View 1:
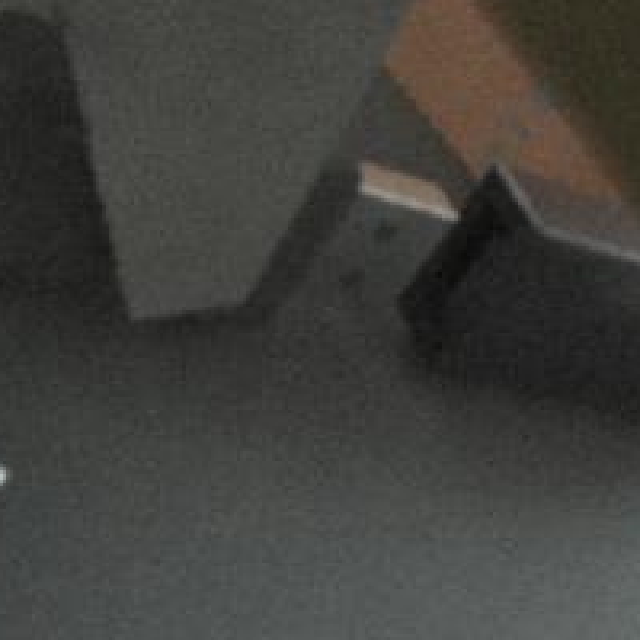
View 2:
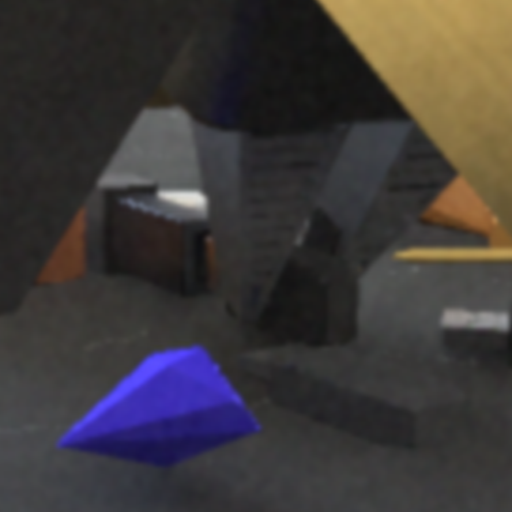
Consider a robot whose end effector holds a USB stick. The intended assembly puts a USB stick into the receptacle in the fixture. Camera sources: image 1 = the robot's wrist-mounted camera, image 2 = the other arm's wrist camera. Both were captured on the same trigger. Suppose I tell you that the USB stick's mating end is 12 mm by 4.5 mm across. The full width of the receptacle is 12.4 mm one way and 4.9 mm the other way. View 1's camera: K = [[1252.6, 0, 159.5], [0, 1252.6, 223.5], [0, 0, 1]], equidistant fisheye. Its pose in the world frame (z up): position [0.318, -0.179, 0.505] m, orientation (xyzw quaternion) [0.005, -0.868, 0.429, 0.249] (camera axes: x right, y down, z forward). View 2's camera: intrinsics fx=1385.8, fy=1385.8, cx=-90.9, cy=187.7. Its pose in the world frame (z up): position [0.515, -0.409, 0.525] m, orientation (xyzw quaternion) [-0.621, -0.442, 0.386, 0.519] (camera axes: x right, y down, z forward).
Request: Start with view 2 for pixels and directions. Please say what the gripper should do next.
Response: It's lined up and straight, so push it straight in.
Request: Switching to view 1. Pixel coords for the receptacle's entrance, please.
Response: (462, 266)
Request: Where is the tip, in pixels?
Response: (412, 252)
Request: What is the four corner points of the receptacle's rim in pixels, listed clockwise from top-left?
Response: (489, 197), (512, 233), (434, 334), (416, 297)
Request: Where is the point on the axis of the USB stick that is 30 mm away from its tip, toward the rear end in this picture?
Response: (102, 167)
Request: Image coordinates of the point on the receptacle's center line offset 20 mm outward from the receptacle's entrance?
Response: (278, 216)
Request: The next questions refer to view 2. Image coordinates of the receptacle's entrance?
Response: (203, 257)
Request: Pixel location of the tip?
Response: (217, 262)
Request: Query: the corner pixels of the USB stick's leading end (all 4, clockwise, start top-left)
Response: (208, 236), (226, 235), (225, 288), (207, 290)
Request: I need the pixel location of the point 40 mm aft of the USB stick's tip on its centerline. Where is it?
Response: (323, 304)
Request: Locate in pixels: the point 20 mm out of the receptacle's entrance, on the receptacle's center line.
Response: (251, 276)
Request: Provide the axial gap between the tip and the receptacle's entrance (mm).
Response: 6 mm
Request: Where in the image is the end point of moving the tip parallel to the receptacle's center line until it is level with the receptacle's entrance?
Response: (203, 257)
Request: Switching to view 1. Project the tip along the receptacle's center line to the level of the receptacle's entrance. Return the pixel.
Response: (462, 266)
